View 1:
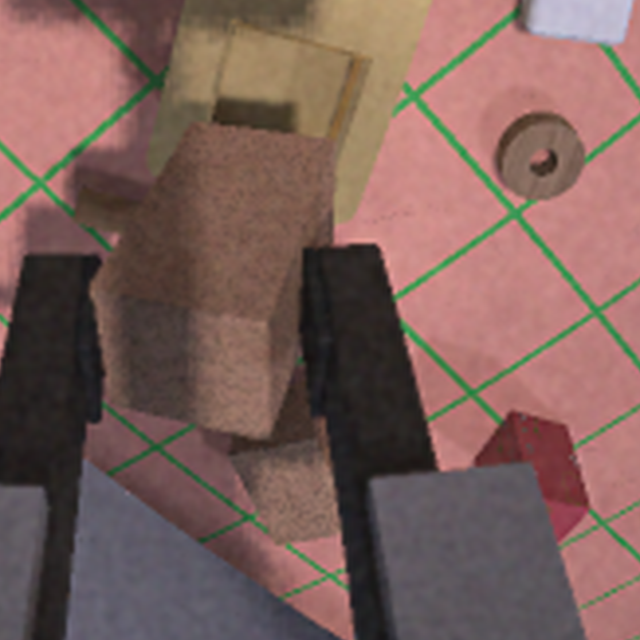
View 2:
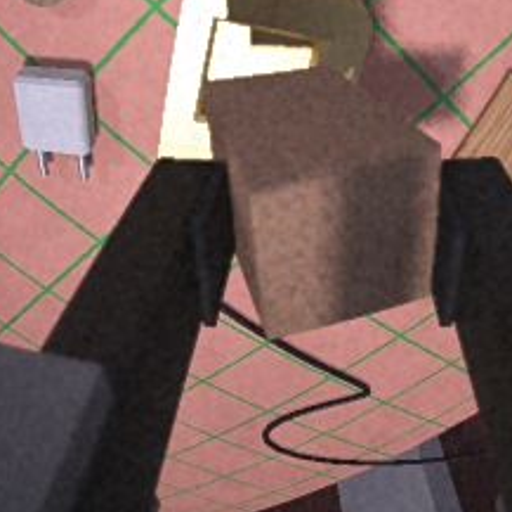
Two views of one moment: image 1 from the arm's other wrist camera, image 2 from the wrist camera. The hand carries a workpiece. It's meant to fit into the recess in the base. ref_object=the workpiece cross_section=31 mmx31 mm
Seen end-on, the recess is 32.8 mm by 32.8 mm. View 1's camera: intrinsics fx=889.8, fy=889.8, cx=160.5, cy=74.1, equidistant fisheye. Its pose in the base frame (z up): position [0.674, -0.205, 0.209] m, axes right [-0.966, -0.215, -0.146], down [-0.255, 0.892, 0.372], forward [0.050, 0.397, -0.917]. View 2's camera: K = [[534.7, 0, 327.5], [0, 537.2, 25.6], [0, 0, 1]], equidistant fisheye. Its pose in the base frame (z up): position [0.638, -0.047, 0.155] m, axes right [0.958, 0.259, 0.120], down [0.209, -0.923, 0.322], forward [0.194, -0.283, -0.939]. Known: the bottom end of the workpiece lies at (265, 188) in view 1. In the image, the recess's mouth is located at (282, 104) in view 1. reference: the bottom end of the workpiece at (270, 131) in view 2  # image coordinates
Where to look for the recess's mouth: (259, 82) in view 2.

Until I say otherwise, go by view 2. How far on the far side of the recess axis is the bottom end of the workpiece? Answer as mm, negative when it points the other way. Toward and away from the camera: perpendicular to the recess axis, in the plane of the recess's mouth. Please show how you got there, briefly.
View 2: tip at (270, 131), recess at (259, 82)
View 1: tip at (265, 188), recess at (282, 104)
Let g be the gap along the axis, d the offset away from view 2's camera, and s the offset to the right in view 2
s ≈ 2.9 mm
In view 2 it looks 12.1 mm out along the axis: 0.42 g + 0.91 d - 0.02 s = 12.1
In view 1 it looks 18.4 mm out along the axis: 0.4 g - 0.91 d + 0.01 s = 18.4
Solving: g = 37.2 mm, d = -3.8 mm
Answer: -3.8

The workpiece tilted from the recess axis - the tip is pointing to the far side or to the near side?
far side

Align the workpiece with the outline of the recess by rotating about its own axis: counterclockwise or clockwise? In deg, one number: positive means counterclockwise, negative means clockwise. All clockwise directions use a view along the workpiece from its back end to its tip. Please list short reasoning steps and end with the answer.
Across its tip, its midline runs from (211, 140) to (327, 122)
Matched to the recess, that would run from (211, 125) to (326, 137)
So it's rolled about 15° counterclockwise
Answer: -15

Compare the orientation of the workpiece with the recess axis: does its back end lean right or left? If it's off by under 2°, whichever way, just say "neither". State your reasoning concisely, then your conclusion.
Tip at (270, 131)
50 mm back along its center line: (344, 237)
If it were straight, that would be at (279, 277)
The difference has a component of 65.1 px right
At about 5.99 px/mm, that's 65.1 / 5.99 = 10.9 mm
Its back end leans asin(10.9 / 50) = 13° that way, so its tip points left
Answer: right

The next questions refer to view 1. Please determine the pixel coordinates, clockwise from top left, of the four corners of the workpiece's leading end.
(195, 122), (334, 139), (330, 250), (203, 230)

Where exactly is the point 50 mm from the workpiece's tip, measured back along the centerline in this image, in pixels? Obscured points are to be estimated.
(189, 352)

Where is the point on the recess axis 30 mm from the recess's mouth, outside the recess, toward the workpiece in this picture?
(279, 158)

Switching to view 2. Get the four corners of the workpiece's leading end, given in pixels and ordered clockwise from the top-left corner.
(205, 81), (325, 66), (329, 175), (218, 194)

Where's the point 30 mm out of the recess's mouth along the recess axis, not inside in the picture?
(259, 130)

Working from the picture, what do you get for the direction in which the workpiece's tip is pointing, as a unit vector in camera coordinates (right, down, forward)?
[-0.34, -0.17, 0.93]

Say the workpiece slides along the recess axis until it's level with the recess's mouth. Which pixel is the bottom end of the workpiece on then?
(268, 71)

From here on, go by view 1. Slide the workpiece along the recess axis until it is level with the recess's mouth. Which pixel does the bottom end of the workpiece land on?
(270, 117)

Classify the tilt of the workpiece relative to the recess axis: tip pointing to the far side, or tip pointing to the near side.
near side

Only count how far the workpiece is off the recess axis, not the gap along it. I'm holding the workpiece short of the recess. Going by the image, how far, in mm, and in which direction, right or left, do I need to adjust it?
2.8 mm, right

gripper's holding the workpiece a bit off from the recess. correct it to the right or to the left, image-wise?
to the right
